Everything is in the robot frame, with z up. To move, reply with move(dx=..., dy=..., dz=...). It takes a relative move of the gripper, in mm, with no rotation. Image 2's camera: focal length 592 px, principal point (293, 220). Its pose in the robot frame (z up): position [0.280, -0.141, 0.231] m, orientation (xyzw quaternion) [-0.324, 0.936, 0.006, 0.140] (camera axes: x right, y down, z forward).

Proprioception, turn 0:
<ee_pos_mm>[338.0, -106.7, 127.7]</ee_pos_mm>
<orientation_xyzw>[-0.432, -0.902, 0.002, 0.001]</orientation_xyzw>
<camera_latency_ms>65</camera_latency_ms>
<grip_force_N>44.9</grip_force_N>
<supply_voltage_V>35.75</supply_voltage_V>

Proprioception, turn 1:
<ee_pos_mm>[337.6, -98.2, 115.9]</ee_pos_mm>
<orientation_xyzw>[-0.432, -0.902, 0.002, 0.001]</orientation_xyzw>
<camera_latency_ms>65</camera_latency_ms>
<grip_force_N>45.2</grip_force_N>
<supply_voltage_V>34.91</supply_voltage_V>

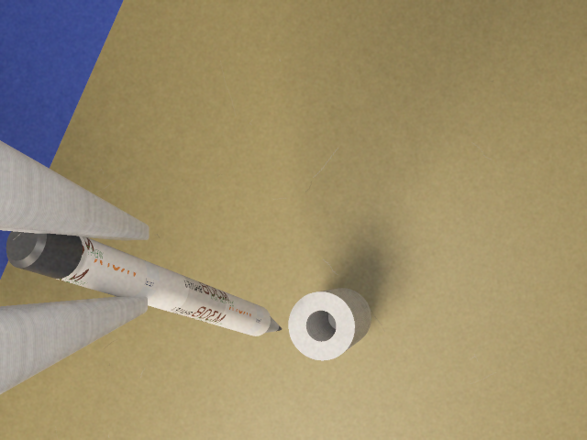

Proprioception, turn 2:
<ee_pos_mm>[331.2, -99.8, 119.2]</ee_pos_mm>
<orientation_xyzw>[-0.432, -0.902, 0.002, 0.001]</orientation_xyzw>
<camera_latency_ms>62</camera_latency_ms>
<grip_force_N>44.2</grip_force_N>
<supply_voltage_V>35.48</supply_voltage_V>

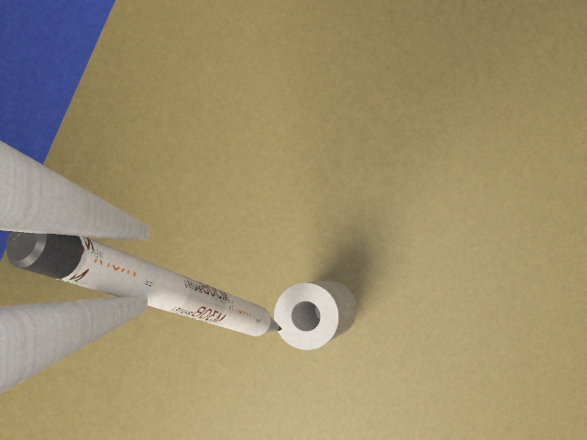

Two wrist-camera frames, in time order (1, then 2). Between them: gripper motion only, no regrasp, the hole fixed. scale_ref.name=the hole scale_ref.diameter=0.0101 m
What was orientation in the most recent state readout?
[-0.432, -0.902, 0.002, 0.001]
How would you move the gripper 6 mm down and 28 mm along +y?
move(dx=0.0, dy=28.0, dz=-6.0)
